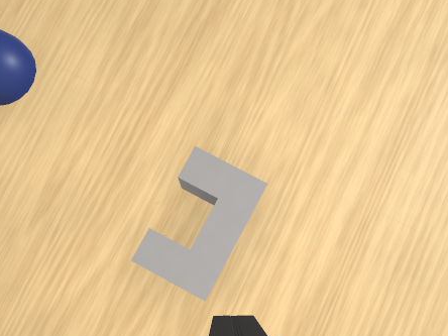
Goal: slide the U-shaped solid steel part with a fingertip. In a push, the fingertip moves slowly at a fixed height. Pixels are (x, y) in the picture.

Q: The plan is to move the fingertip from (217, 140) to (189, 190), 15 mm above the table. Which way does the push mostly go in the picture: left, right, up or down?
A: down

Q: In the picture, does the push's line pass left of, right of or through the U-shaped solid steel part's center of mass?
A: Left of it

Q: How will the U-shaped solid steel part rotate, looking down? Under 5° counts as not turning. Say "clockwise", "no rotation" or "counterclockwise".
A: counterclockwise
